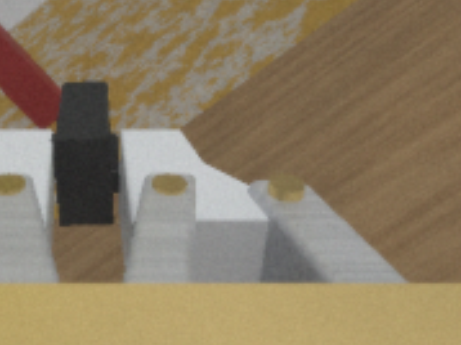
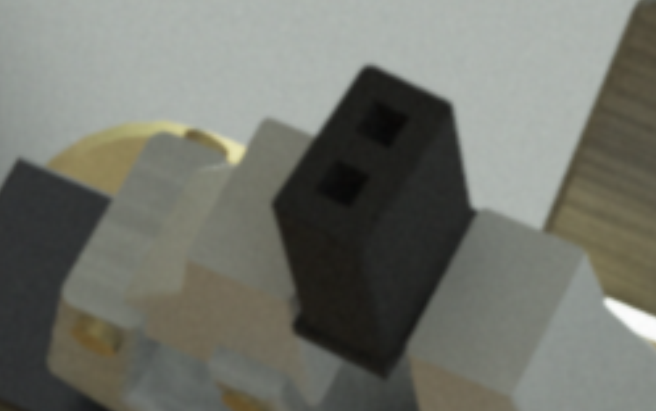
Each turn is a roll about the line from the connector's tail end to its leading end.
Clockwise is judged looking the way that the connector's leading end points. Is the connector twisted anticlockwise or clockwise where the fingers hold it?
Anticlockwise

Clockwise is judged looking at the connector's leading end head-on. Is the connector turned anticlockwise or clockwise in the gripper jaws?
Clockwise

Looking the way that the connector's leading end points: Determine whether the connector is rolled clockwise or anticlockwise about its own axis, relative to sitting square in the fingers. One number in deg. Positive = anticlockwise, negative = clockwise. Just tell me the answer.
4
